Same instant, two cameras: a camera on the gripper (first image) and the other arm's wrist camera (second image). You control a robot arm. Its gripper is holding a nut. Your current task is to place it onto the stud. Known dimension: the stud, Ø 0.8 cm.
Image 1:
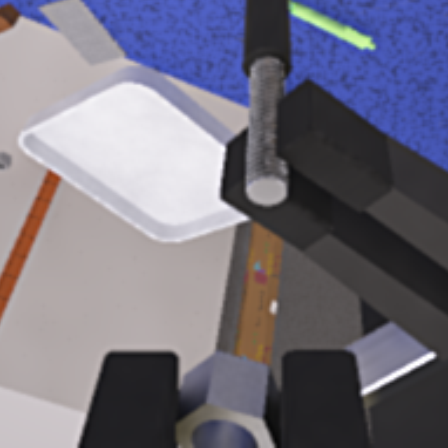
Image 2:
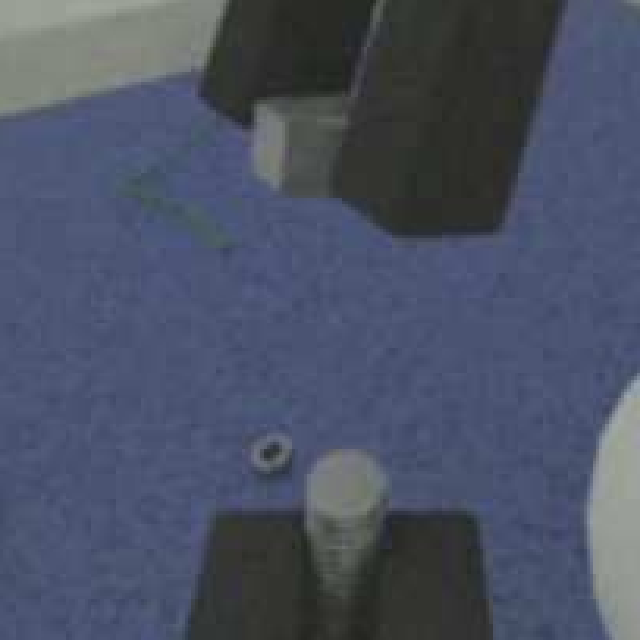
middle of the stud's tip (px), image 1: (267, 192)
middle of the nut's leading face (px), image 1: (234, 387)
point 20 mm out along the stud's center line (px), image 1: (267, 309)
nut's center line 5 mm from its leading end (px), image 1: (227, 428)
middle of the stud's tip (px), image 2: (345, 480)
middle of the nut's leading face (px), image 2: (326, 177)
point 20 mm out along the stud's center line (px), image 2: (346, 301)
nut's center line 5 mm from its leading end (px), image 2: (329, 126)
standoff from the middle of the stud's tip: 30.5 mm
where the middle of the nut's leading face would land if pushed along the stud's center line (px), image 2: (325, 445)
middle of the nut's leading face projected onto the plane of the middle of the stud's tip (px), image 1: (242, 189)
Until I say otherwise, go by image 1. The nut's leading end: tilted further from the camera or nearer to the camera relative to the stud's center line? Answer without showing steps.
further
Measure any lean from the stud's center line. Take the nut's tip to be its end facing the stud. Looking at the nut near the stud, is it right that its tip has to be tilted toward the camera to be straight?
Yes
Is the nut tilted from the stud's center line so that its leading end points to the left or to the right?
right
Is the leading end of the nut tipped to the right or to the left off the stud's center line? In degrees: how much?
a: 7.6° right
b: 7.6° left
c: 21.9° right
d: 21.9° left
a
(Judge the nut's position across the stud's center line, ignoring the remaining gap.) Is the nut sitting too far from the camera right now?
No
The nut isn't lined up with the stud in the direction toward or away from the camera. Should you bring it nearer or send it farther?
Farther
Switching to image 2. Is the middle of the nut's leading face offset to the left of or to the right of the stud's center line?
left
